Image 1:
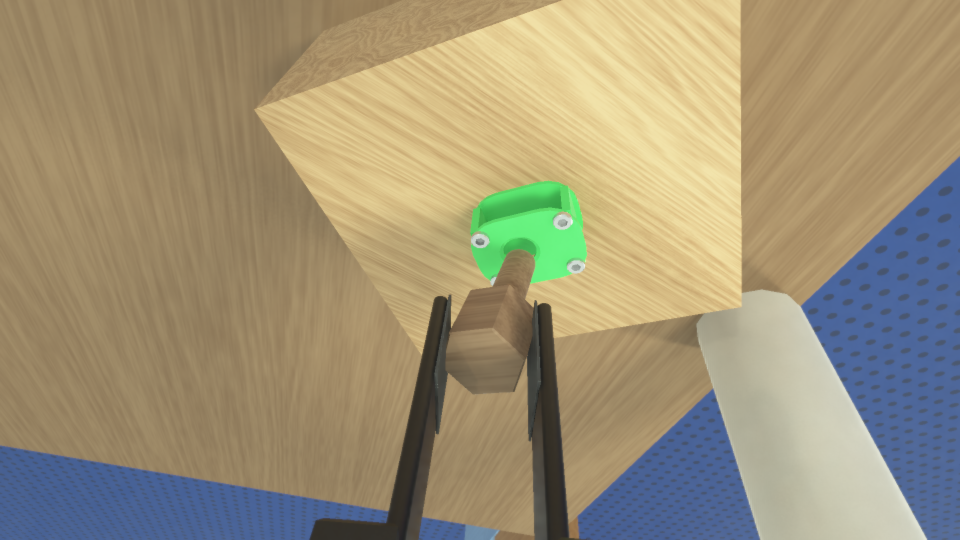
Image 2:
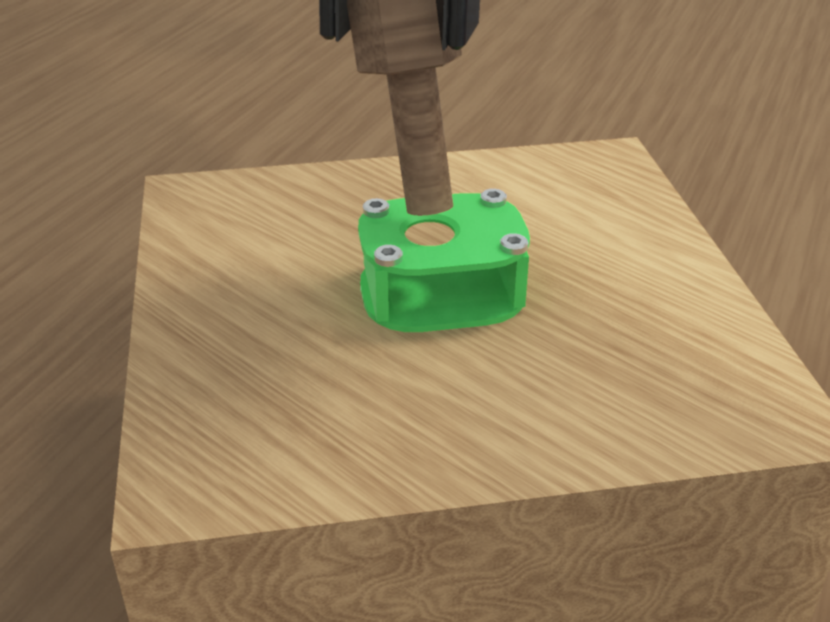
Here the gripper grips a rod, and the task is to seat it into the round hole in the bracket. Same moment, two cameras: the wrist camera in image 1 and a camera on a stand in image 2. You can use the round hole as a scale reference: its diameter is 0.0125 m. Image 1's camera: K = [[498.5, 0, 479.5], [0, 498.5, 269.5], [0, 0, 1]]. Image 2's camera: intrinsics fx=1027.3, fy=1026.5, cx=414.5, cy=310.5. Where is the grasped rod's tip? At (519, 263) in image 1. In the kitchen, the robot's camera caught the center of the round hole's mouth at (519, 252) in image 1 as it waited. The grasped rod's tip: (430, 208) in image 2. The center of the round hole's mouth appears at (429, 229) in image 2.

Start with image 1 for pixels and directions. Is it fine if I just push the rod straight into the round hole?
Not yet. Tilt the rod's back end 9.8° to the right and 14.0° away from the viewer, pivoting on its tip. Then guide it straight in.
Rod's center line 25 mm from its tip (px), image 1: (506, 299)
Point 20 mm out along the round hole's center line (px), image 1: (519, 290)
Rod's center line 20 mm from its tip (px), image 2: (418, 127)
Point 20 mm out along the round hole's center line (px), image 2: (430, 157)
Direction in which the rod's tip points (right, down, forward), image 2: [0.14, 0.92, 0.36]
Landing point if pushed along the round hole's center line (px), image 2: (429, 229)
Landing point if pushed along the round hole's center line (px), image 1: (520, 252)
